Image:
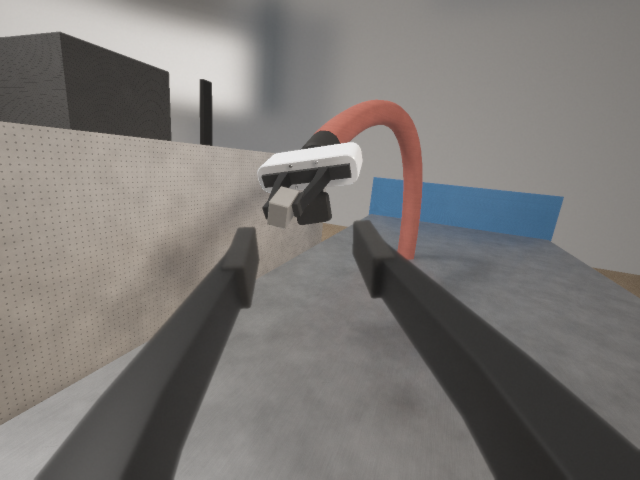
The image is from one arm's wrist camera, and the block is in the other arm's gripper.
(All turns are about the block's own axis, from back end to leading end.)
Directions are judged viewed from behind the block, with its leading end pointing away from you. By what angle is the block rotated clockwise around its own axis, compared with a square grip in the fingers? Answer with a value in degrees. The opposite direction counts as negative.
-22
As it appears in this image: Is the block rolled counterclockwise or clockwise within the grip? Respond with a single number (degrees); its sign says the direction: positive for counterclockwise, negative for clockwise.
-22
